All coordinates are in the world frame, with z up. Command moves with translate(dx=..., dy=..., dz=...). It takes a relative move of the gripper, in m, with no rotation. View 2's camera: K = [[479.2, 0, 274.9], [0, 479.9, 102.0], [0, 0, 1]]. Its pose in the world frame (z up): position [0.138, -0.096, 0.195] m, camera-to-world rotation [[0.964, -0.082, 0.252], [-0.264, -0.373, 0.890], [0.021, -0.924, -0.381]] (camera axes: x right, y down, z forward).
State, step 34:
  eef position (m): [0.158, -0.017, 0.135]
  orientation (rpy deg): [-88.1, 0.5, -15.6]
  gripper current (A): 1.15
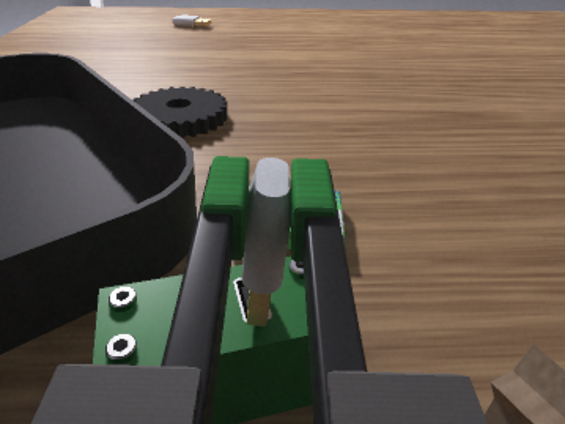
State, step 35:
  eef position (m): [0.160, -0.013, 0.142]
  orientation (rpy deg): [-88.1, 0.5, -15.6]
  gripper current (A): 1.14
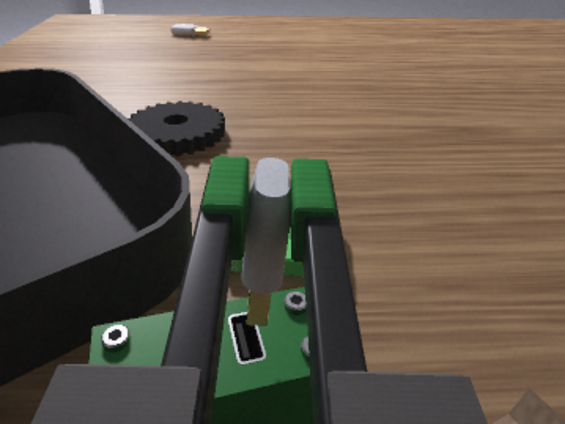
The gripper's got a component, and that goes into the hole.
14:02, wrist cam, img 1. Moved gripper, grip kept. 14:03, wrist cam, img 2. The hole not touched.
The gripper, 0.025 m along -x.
translate(dx=-0.025, dy=0.000, dz=0.000)
